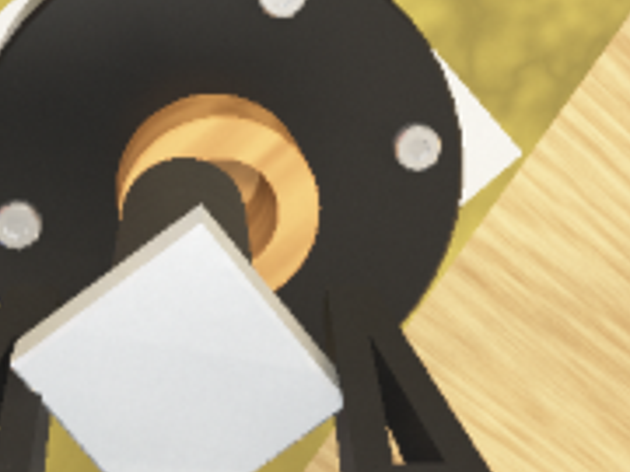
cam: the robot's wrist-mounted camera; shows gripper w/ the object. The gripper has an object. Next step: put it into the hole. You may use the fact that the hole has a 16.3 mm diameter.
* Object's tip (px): [183, 216]
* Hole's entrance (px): [220, 215]
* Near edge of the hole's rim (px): [206, 160]
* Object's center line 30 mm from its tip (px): [181, 335]
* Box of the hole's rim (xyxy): [160, 158, 278, 271]
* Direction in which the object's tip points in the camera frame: [0.00, -0.16, 0.99]
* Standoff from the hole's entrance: 0.018 m
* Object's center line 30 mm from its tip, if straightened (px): [206, 334]
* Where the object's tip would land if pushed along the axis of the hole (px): [173, 167]
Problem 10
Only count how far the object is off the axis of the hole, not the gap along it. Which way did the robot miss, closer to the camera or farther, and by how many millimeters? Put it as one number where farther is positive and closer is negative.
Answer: -8 mm
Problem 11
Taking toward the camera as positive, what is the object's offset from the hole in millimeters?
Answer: 8 mm
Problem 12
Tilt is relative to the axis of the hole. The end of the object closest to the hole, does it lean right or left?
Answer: It leans right.
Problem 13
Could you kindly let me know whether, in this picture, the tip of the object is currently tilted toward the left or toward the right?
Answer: The tip is tilted toward the right.
